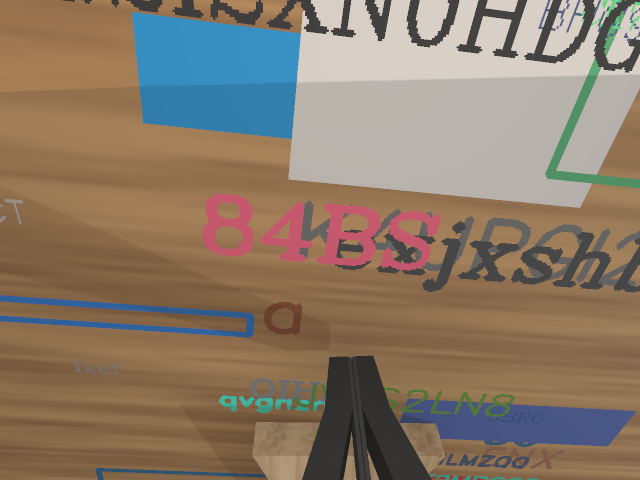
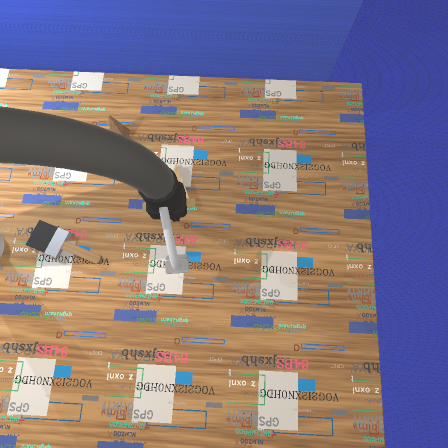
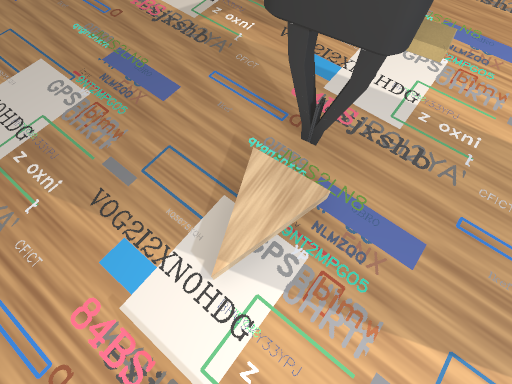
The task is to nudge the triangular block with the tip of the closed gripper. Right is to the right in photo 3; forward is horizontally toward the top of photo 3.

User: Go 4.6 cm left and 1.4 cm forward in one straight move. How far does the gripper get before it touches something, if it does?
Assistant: All the way
